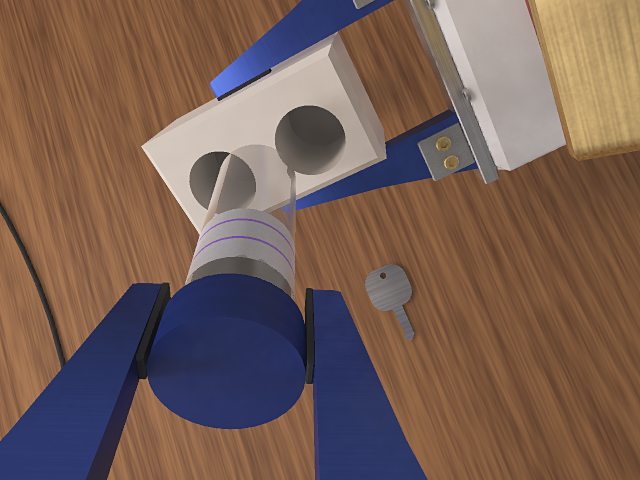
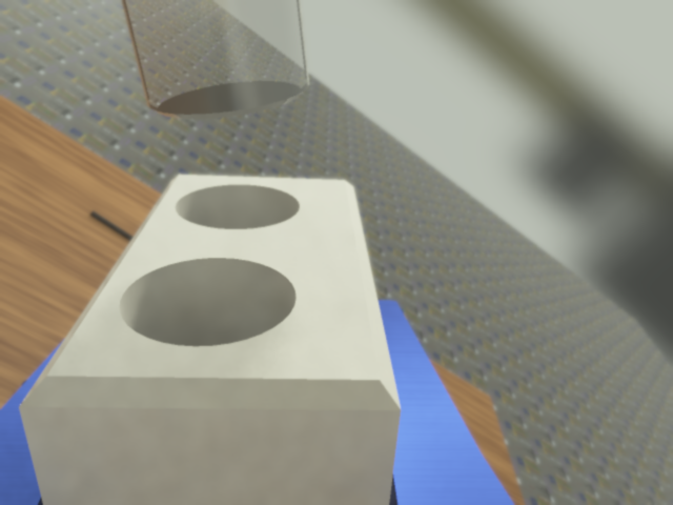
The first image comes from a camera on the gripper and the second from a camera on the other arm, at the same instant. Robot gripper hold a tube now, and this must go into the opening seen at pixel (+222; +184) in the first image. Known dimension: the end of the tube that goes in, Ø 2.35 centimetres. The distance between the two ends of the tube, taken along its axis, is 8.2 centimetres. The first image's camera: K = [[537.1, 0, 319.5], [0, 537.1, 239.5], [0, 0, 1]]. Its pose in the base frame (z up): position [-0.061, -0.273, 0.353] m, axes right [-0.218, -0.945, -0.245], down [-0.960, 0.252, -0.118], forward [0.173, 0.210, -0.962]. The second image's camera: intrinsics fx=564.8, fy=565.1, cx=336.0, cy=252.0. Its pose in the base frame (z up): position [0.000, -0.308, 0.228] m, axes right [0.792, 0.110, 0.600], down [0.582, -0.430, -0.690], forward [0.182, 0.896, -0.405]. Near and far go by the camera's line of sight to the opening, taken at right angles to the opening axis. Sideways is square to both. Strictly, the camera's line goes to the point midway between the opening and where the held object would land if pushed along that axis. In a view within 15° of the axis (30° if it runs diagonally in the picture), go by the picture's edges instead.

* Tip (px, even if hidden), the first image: (257, 179)
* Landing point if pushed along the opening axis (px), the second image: (235, 252)
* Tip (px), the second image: (230, 98)
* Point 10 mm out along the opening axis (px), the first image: (215, 194)

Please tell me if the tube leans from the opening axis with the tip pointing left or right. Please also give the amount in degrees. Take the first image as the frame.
Left, 8.4°

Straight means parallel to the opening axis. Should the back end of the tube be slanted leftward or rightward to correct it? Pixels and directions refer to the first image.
It should be slanted leftward.
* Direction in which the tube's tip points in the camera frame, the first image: [-0.03, -0.53, 0.85]

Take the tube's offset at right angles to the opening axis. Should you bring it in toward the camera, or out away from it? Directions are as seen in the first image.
Out away from it

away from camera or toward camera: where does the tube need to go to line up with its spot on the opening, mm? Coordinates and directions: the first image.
away from camera, 20 mm

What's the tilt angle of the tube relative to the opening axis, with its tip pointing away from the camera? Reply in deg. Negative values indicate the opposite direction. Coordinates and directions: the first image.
-1.4

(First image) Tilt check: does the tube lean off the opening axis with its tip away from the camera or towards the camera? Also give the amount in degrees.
Towards, 1.4°
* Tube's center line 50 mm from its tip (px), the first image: (243, 273)
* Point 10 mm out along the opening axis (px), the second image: (237, 156)
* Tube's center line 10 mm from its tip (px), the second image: (217, 25)
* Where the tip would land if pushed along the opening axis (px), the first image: (271, 154)
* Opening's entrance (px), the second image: (238, 204)
